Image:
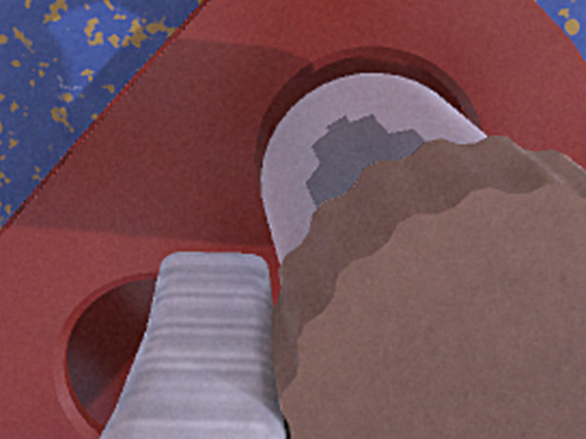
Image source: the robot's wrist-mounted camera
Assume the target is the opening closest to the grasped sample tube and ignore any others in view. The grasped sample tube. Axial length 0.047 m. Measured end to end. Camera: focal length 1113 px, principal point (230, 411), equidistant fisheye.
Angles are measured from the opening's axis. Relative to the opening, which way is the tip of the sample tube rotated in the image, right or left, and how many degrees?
Left, 5 degrees
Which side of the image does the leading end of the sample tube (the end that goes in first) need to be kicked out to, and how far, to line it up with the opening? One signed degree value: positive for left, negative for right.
-5°
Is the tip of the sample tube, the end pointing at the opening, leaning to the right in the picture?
No
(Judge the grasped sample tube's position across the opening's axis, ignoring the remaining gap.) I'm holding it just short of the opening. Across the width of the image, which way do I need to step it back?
To the right.
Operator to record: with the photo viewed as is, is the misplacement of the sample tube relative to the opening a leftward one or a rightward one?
Leftward
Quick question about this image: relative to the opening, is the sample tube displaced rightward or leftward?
It's displaced leftward.
